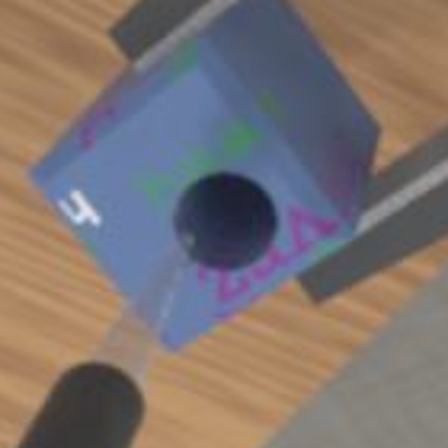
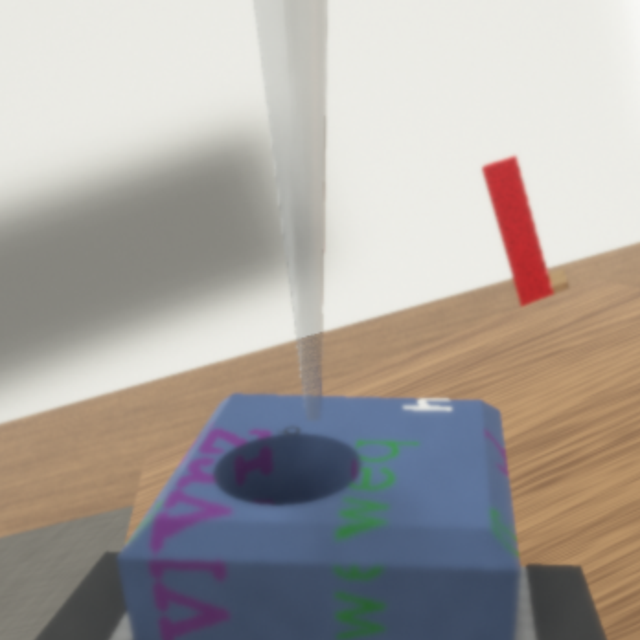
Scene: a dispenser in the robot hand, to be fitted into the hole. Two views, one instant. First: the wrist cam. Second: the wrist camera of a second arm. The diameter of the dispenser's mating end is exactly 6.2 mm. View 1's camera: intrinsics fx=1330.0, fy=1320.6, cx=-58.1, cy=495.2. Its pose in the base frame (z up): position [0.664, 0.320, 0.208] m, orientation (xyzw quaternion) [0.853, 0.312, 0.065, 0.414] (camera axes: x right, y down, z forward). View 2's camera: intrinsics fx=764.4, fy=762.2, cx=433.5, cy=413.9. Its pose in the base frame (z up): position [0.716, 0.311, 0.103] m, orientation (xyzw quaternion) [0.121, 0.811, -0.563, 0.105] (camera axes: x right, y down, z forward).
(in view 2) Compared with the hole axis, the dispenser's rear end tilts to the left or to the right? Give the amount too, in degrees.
0°
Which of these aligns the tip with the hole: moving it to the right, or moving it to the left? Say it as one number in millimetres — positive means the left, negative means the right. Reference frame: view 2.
+2.3
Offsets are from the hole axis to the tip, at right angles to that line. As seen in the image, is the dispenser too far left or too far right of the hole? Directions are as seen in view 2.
Too far right
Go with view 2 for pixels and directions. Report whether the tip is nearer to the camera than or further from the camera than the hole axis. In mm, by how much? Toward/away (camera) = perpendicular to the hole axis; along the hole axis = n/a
3.4 mm further
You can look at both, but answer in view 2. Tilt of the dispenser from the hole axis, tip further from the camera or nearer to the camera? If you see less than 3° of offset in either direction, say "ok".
ok
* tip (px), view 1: (186, 238)
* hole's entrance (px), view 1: (224, 222)
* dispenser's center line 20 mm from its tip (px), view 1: (149, 306)
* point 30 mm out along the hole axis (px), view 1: (174, 328)
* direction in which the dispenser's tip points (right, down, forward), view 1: [0.33, -0.51, 0.80]
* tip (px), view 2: (313, 417)
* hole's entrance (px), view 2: (288, 466)
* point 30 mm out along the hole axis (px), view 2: (259, 63)
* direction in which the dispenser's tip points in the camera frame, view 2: [-0.02, 0.90, 0.43]
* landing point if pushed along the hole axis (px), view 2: (315, 445)
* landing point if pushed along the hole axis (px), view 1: (190, 230)
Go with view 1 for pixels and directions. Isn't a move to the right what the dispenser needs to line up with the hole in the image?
Yes
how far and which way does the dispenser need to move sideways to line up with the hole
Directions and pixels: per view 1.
3.1 mm right
